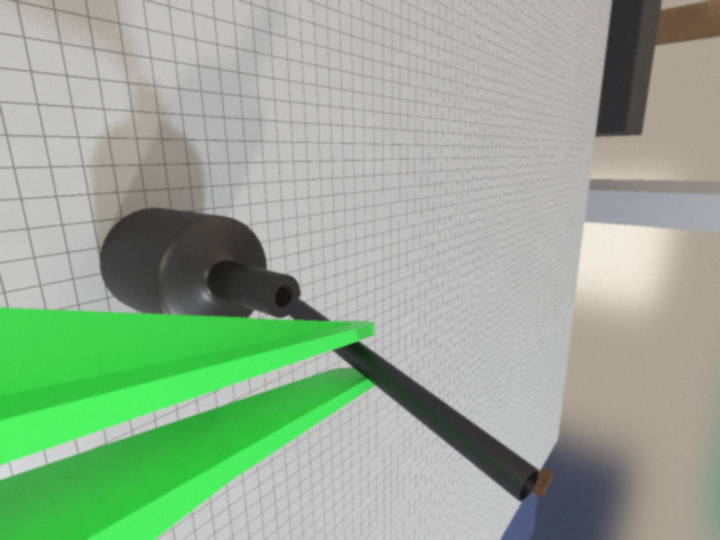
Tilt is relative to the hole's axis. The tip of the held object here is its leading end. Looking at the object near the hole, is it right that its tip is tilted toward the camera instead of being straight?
No
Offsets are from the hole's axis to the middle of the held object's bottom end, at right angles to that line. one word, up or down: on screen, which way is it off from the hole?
down
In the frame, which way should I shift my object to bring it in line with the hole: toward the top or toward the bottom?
top
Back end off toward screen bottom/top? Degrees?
Toward screen bottom, 12°
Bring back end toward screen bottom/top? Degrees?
Toward screen top, 12°
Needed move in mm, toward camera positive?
-5 mm
